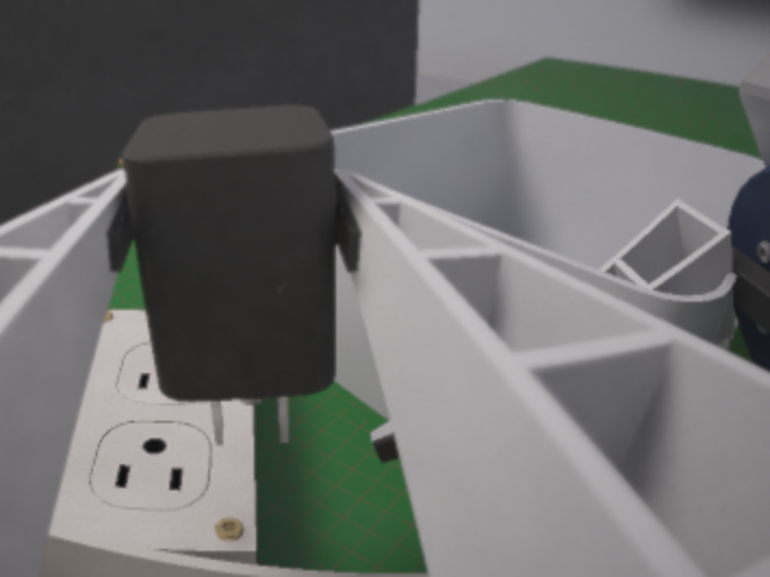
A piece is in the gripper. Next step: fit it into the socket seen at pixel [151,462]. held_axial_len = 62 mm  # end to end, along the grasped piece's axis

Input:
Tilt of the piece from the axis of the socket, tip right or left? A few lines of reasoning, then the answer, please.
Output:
Tip at (251, 418)
50 mm back along its center line: (233, 195)
If it were straight, that would be at (251, 194)
The difference has a component of 17.5 px left
At about 5.92 px/mm, that's 17.5 / 5.92 = 3.0 mm
Its back end leans asin(3.0 / 50) = 3° that way, so its tip points right
So: right
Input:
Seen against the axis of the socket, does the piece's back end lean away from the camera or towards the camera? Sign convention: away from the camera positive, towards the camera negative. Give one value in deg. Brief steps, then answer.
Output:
If it were straight, the piece would be seen about 47° from end-on
It's seen about 47° from end-on
Its back end leans 47 - 47 = 0°
So: 0
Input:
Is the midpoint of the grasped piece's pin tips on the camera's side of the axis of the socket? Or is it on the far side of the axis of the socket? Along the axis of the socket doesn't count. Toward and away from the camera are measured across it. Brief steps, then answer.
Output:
Tip at (251, 418), socket at (151, 462)
Gap along the axis ≈ 23.1 mm
Pushed straight in, it lands at (251, 488)
Its miss has a component of 31.5 px towards the camera
Scale that way ≈ 3.02 px/mm
Offset = 31.5 / 3.02 = 10.4 mm
So: camera's side
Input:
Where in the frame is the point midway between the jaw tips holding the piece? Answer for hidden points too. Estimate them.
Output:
(234, 187)
